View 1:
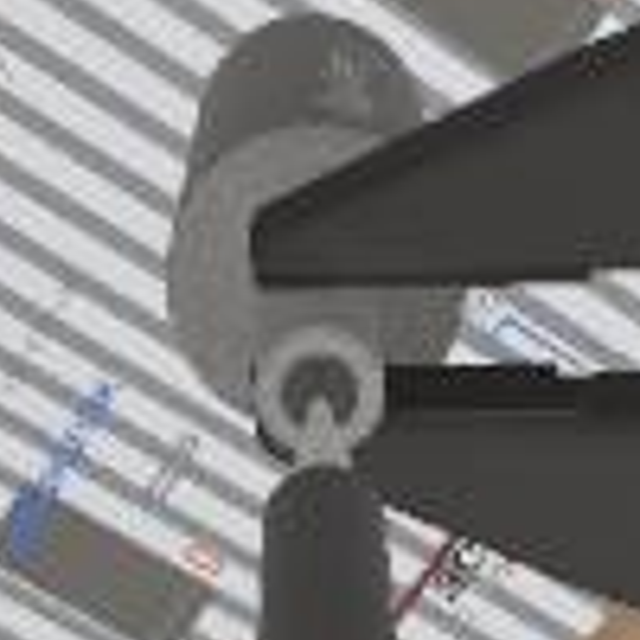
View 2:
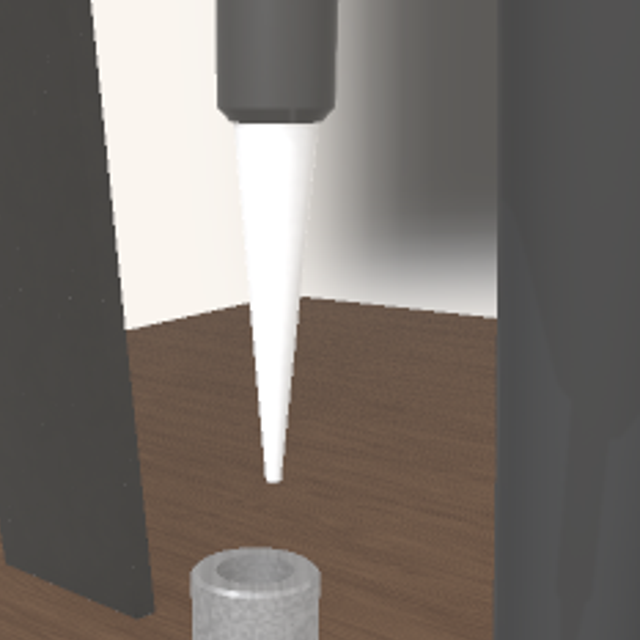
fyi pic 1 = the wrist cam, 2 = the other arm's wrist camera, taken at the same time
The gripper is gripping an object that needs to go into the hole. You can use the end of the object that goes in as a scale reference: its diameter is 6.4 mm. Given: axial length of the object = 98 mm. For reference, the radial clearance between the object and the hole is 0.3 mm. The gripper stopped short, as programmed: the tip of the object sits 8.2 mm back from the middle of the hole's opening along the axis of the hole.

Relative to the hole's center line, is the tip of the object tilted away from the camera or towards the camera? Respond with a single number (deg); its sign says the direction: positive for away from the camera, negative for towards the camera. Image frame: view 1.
0

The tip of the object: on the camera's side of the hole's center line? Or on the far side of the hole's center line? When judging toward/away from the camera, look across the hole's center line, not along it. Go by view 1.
Camera's side

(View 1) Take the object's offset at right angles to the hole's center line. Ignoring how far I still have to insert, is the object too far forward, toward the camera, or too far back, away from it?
It's too far forward.
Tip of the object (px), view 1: (320, 404)
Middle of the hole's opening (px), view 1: (319, 393)
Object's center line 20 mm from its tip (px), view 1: (322, 483)
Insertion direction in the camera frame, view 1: [-0.01, -0.49, 0.87]
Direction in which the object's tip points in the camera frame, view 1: [-0.01, -0.49, 0.87]
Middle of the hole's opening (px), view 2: (255, 569)
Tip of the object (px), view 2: (273, 479)
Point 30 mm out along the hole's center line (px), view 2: (255, 206)
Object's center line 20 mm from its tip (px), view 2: (275, 231)
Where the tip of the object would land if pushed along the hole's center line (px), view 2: (272, 568)
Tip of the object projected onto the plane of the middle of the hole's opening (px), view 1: (319, 376)

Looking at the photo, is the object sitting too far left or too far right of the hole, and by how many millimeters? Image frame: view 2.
Too far right, 1.5 mm

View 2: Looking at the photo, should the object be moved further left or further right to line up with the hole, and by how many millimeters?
Further left, 1.5 mm
